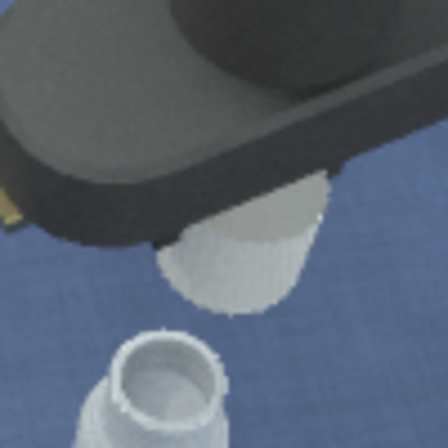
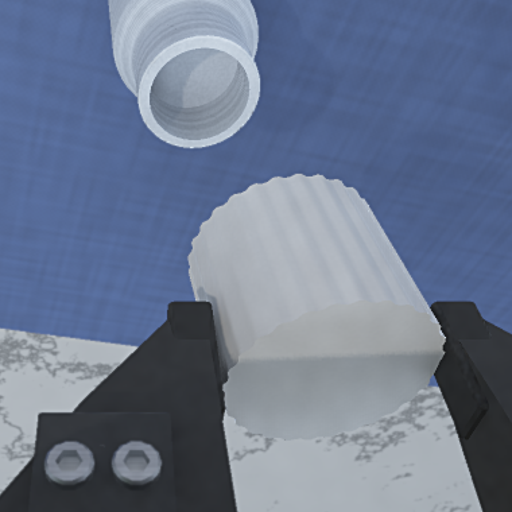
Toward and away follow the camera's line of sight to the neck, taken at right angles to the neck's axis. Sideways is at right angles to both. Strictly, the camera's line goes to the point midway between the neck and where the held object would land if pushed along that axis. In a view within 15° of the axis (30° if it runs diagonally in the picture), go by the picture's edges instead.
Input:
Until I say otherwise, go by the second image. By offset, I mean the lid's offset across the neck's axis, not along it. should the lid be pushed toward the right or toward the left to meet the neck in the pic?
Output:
toward the left
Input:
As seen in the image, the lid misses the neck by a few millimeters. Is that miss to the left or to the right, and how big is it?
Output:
To the right, 6.9 mm
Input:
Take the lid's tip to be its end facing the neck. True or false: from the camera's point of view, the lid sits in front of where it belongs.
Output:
False
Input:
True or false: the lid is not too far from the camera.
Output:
False
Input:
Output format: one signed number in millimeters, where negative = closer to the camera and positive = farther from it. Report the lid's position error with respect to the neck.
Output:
3.2
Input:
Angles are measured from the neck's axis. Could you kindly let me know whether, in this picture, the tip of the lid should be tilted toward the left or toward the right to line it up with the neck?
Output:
The tip should be tilted toward the right.
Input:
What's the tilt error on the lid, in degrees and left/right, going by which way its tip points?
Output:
3° left
